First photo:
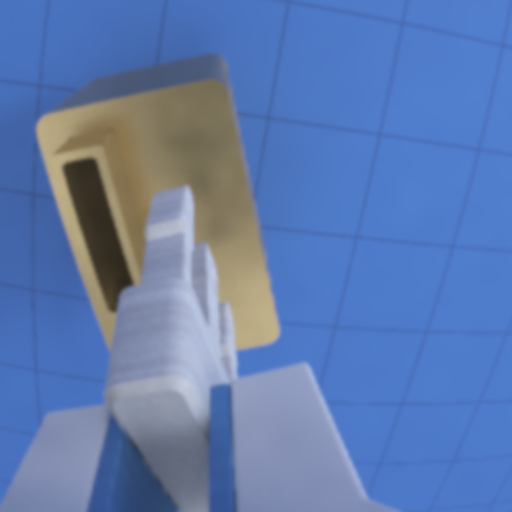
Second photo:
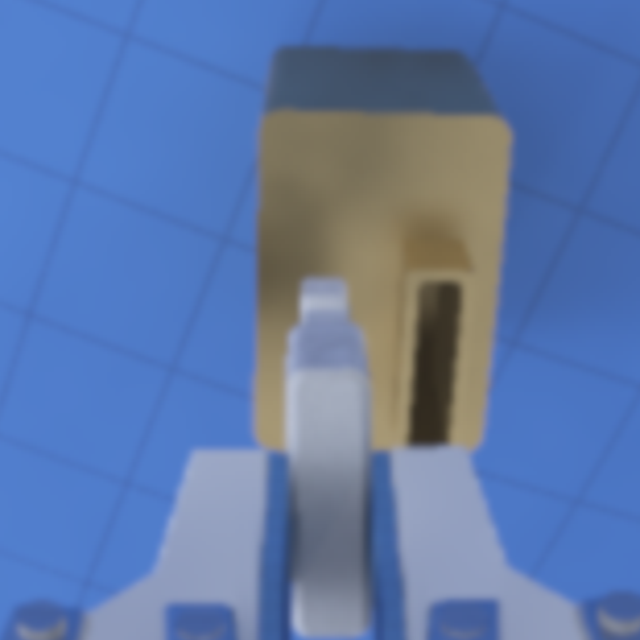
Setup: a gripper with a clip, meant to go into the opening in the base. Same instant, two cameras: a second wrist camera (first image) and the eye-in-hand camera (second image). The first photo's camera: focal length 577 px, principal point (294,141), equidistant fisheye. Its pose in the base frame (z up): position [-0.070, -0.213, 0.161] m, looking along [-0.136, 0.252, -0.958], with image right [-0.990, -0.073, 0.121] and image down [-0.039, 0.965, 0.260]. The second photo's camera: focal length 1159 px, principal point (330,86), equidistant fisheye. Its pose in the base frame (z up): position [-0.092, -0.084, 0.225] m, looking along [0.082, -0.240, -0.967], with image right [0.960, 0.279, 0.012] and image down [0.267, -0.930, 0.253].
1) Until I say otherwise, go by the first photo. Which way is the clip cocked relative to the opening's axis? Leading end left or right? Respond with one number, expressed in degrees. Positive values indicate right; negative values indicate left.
-4
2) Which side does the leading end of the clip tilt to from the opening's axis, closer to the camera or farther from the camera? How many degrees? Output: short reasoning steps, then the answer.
If it were straight, the clip would be seen about 27° from end-on
It's seen about 34° from end-on
Its rear end leans 34 - 27 = 7° farther from the camera, so its leading end points closer to the camera
Answer: 7° closer
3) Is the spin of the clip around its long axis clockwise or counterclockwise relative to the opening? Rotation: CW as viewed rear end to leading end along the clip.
Counterclockwise
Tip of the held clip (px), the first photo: (194,258)
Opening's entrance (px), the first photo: (101,239)
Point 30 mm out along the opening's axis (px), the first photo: (65,324)
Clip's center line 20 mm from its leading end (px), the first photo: (194,331)
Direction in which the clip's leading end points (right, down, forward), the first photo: [-0.14, -0.38, 0.91]
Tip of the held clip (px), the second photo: (325,368)
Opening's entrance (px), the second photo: (434,373)
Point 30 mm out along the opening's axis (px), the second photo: (454,475)
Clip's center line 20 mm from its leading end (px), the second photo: (327,419)
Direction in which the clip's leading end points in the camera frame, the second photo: [-0.02, -0.12, 0.99]
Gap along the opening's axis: 6.7 mm
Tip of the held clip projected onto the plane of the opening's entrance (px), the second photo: (325,348)
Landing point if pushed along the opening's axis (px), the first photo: (195,242)
